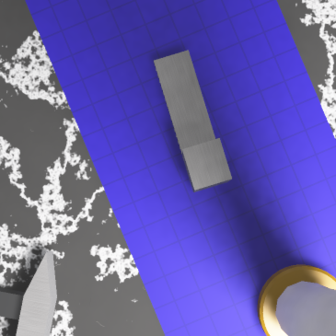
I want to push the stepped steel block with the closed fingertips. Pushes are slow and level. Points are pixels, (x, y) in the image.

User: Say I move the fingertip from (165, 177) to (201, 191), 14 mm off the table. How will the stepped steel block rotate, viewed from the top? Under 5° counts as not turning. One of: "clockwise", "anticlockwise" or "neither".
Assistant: anticlockwise
